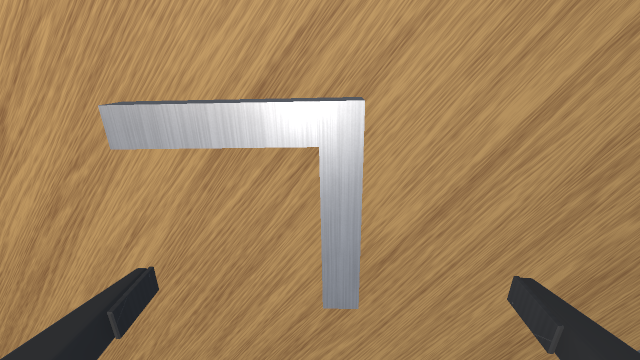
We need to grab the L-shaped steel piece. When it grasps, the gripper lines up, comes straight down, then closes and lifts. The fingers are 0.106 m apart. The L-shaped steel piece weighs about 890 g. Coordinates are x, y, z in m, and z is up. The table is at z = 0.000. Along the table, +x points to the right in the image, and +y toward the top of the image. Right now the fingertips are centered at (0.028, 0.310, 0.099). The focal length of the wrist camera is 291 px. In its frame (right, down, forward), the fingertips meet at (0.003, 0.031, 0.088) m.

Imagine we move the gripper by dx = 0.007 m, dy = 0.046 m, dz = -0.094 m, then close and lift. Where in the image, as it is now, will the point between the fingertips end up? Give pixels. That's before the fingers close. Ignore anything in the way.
(345, 96)

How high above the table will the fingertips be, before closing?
0.006 m

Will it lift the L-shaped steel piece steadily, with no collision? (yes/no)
no
